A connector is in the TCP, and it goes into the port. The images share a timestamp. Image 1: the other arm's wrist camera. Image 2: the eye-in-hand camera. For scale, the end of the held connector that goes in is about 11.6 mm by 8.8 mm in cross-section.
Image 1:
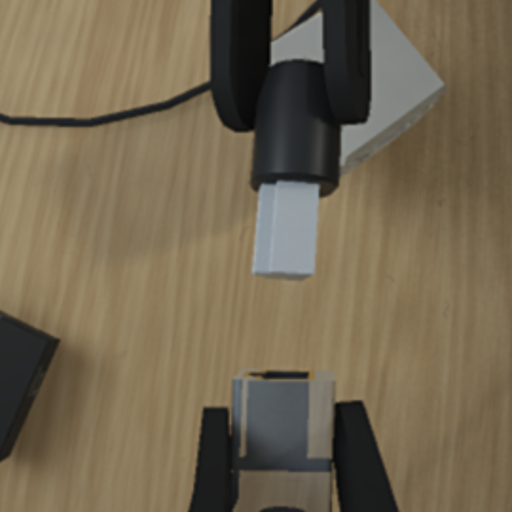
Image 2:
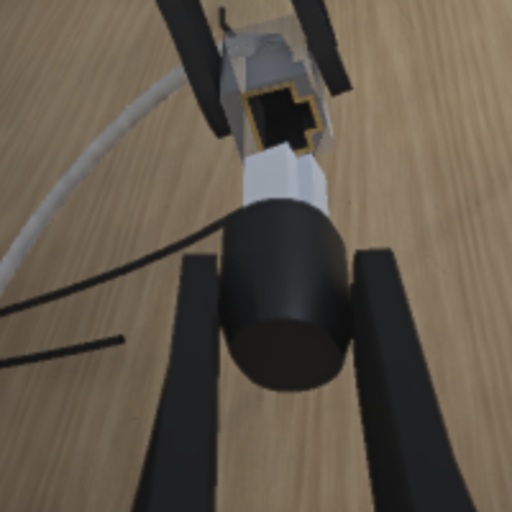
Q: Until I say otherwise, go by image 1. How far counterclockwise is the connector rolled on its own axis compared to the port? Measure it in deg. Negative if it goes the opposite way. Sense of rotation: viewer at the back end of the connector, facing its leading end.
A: +10
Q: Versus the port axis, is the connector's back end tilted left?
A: no
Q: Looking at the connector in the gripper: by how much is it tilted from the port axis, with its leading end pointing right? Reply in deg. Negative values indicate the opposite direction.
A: -3
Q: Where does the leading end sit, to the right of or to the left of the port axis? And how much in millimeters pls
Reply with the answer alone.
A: left, 0.1 mm
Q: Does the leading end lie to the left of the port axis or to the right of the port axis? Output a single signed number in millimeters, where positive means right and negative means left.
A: -0.1
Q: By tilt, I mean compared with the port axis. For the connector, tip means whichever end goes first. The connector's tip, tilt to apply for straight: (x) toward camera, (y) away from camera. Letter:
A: y
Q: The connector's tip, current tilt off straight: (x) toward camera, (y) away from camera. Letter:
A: x
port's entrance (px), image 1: (286, 375)
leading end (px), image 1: (287, 277)
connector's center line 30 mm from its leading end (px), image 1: (299, 105)
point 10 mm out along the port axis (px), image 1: (287, 315)
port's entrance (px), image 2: (278, 122)
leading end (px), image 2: (283, 176)
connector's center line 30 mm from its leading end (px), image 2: (286, 322)
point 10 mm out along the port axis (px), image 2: (280, 154)
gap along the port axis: 16.4 mm
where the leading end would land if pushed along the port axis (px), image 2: (278, 122)
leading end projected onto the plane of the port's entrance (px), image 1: (285, 375)
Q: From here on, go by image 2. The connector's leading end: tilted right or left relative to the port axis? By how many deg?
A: right, 2°
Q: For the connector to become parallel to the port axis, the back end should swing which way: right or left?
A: right
